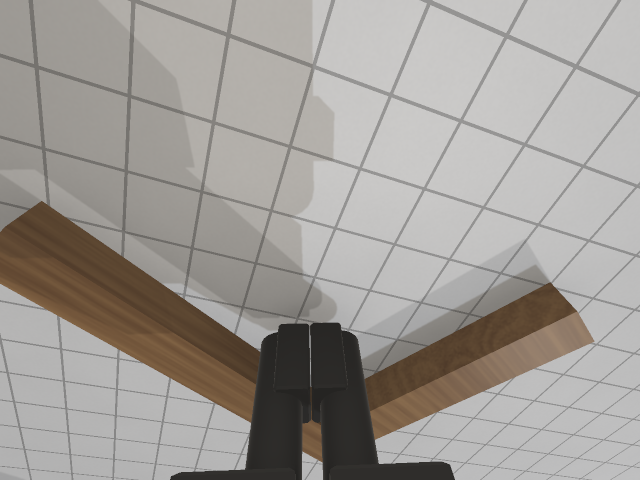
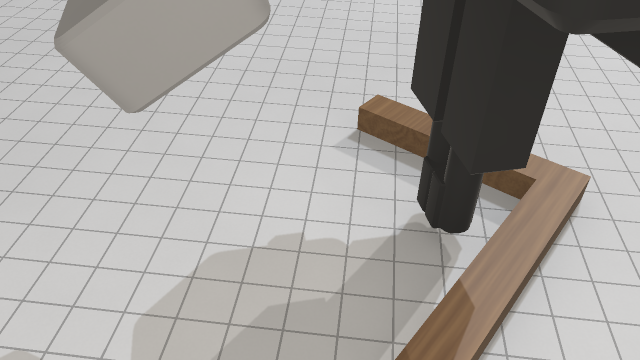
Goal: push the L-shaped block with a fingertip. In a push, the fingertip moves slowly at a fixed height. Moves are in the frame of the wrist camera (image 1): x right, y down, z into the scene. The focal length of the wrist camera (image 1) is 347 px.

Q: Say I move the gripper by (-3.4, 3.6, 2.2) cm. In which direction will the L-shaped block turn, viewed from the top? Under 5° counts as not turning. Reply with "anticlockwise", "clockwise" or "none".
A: anticlockwise

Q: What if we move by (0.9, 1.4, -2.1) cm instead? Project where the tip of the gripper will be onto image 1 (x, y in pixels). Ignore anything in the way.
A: (350, 438)
